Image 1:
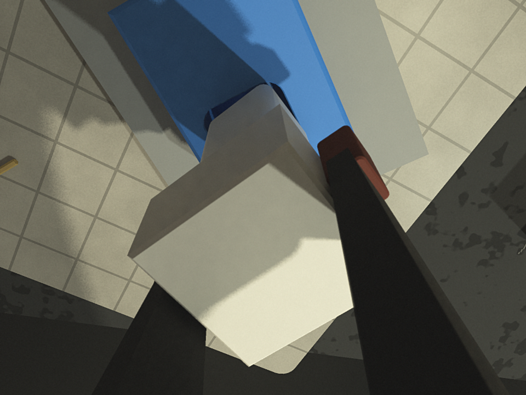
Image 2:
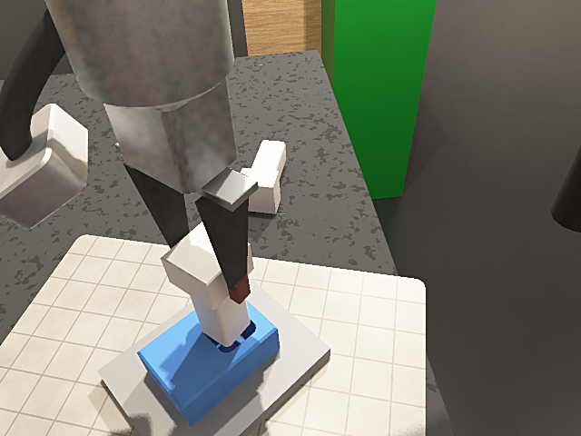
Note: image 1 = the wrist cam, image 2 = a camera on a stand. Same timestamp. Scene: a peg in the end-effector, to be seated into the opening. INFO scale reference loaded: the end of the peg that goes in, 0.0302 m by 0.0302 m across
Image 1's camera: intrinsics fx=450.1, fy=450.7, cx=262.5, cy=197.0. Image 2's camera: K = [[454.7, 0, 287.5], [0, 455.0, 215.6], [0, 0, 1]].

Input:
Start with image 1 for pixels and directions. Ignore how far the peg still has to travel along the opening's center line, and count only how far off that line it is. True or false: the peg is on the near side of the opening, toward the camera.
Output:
True
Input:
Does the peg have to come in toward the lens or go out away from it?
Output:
out
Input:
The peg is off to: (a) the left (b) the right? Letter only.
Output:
b
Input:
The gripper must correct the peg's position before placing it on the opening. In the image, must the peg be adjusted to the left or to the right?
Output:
To the left
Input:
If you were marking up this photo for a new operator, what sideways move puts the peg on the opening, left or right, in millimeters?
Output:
Left, 1 mm
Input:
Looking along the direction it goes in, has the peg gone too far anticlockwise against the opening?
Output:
Yes
